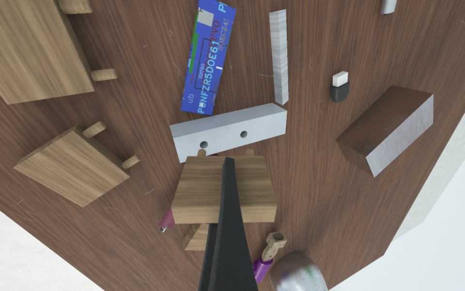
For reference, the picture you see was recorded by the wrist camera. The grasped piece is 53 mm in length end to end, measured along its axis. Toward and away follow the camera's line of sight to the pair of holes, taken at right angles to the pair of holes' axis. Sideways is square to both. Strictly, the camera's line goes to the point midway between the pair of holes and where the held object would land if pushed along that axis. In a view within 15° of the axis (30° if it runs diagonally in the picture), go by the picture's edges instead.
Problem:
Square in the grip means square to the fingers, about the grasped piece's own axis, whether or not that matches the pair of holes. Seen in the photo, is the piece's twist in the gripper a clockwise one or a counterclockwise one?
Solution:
It's a counterclockwise twist.
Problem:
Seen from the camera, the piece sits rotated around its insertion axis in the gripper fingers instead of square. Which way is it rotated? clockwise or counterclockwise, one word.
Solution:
counterclockwise
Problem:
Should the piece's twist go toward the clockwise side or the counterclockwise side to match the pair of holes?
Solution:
counterclockwise
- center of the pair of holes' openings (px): [224, 139]
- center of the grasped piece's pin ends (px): [225, 151]
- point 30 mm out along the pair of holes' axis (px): [240, 160]
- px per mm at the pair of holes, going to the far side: 1.1
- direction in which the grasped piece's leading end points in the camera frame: [-0.03, -0.52, 0.85]
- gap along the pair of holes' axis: 16.0 mm
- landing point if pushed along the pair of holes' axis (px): [218, 141]
